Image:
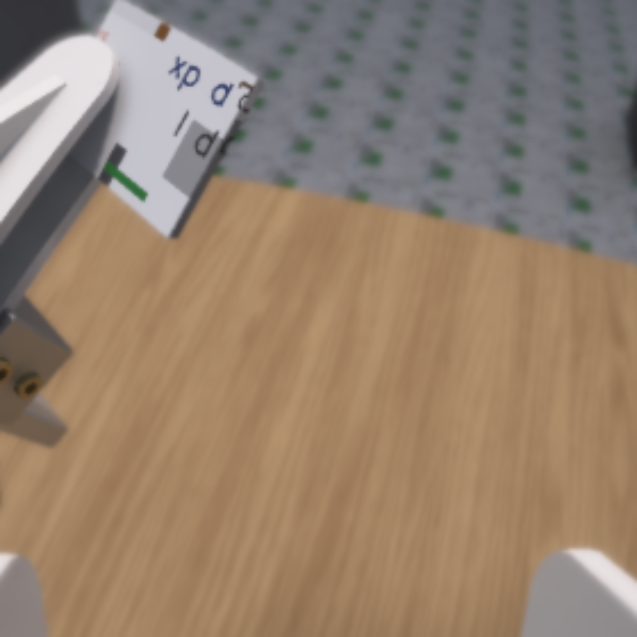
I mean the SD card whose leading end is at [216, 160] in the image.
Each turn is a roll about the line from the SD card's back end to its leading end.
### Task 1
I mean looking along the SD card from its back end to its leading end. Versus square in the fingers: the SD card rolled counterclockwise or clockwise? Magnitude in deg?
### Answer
clockwise, 22°
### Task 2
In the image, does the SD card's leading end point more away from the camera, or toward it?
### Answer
toward
